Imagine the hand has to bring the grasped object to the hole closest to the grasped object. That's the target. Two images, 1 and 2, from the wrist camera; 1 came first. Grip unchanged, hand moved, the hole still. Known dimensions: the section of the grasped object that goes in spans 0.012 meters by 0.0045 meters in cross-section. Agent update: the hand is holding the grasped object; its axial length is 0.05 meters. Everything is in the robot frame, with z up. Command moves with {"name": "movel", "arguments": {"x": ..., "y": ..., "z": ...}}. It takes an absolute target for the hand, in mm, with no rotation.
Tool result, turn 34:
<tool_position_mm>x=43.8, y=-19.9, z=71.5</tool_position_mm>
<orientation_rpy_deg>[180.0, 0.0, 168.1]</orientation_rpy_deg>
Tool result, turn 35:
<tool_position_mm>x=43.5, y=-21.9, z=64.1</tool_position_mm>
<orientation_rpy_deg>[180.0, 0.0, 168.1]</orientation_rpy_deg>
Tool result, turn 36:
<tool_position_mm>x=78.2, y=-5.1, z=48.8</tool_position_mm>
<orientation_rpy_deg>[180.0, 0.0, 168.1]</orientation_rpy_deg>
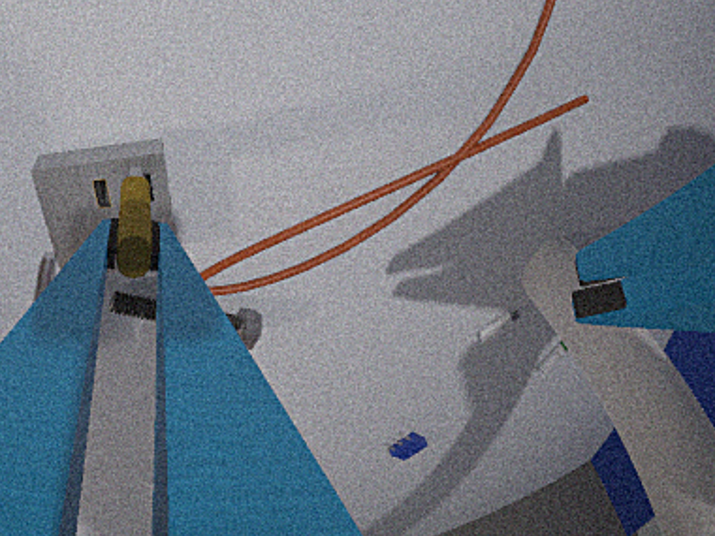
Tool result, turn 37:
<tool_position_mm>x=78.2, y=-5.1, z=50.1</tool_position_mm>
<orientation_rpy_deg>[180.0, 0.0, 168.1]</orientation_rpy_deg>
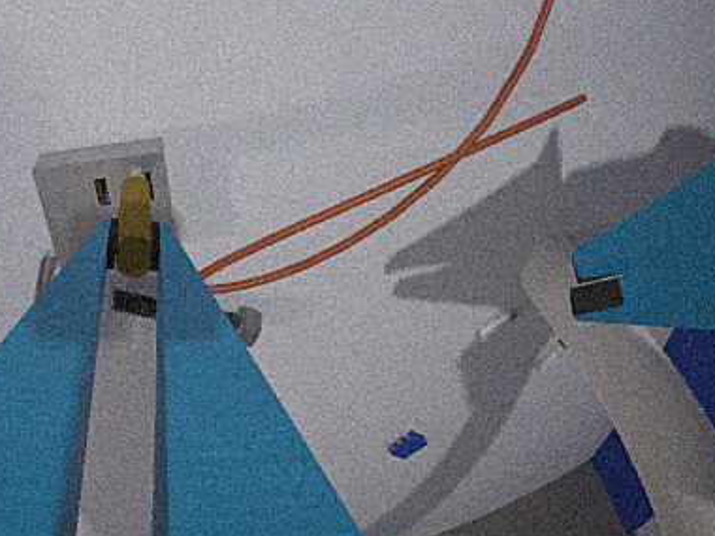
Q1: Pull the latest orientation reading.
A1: [180.0, 0.0, 168.1]
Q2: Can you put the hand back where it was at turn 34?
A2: {"name": "movel", "arguments": {"x": 43.8, "y": -19.9, "z": 71.5}}
